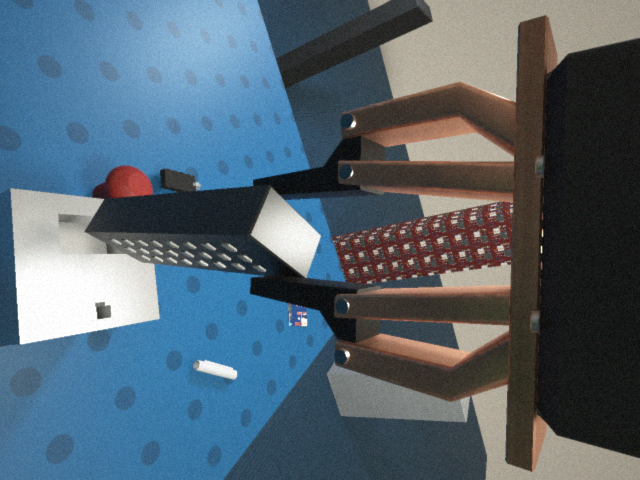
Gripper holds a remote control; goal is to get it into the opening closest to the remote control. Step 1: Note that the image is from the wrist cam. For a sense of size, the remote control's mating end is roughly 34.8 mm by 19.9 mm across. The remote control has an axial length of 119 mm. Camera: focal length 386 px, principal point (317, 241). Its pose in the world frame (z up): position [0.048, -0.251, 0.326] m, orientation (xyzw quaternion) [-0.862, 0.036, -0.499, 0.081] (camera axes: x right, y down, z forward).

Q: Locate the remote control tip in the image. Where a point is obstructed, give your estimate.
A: (123, 231)
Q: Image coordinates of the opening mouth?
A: (94, 235)
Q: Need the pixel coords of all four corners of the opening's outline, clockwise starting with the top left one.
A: (57, 213), (122, 218), (125, 253), (61, 254)
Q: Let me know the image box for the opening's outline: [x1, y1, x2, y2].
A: [57, 213, 125, 254]
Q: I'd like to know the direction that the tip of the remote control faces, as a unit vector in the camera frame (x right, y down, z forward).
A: [-0.80, -0.03, 0.59]
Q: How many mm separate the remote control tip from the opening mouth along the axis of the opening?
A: 27.5 mm
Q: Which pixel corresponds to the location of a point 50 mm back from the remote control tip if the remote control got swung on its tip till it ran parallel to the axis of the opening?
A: (186, 212)
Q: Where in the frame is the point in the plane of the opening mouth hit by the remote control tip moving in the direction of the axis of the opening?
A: (94, 240)
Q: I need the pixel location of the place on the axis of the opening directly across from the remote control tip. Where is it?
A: (122, 225)
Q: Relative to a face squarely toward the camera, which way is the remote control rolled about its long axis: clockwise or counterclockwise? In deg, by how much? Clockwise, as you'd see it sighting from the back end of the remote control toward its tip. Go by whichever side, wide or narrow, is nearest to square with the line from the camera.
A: Clockwise, 29°
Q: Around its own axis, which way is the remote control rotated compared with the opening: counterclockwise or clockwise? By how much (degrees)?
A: Clockwise, 28°
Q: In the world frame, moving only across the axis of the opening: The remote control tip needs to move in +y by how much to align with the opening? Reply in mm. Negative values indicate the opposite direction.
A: 3.4
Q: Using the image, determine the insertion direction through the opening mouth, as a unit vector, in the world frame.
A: [0.00, 0.00, -1.00]
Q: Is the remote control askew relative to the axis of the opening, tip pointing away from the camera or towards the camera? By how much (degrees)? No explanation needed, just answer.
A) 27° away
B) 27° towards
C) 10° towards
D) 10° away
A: D
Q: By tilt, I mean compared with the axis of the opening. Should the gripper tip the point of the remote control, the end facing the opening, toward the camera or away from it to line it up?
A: Toward the camera
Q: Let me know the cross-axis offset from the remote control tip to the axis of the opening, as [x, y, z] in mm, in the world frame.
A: [0.1, 3.4, 0.0]
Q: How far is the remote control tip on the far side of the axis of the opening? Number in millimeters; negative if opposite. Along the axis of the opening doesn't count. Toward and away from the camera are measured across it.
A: -1.1
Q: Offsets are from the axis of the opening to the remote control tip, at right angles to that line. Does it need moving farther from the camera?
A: Yes.
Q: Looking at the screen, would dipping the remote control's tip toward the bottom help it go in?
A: Yes
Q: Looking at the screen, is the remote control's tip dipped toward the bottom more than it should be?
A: No
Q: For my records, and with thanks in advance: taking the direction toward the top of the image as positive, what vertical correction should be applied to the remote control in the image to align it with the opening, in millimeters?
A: +3.2 mm
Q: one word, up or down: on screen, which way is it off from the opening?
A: down
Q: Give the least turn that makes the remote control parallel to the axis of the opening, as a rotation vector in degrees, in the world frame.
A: [-12, 7, 0]
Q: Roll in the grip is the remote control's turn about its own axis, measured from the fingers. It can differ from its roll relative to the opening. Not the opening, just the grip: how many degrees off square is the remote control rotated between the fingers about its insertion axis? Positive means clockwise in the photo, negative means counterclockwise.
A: 28°
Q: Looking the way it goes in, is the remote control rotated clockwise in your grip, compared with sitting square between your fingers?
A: Yes
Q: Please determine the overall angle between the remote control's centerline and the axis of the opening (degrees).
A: 13°
